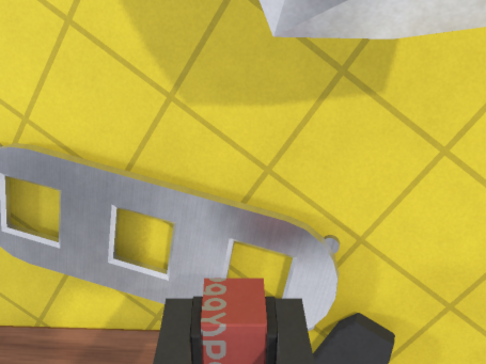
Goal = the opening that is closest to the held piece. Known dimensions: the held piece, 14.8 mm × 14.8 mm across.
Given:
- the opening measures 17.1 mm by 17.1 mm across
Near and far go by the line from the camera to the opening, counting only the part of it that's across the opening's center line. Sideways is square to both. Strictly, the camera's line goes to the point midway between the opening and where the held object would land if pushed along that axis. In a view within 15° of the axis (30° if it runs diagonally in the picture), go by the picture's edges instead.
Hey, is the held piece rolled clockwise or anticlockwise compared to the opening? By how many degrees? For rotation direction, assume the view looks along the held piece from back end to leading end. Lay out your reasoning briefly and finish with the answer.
Across its leading end, its midline runs from (206, 302) to (261, 302)
Matched to the opening, that would run from (206, 298) to (260, 306)
So it's rolled about 10° anticlockwise
Answer: 10° anticlockwise
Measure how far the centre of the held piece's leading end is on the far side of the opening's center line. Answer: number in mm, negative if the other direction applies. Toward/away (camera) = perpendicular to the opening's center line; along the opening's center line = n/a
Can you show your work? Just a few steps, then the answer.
Leading end at (233, 302), opening at (256, 276)
Gap along the axis ≈ 18.7 mm
Pushed straight in, it lands at (250, 267)
Its miss has a component of 6.1 px nearer to the camera
Scale that way ≈ 3.03 px/mm
Offset = 6.1 / 3.03 = 2.0 mm
Answer: -2.0
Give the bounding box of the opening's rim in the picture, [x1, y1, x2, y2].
[222, 242, 292, 309]
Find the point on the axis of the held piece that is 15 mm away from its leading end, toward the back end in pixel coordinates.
(233, 336)
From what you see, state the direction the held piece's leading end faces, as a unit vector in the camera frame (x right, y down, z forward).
[0.00, -0.56, 0.83]
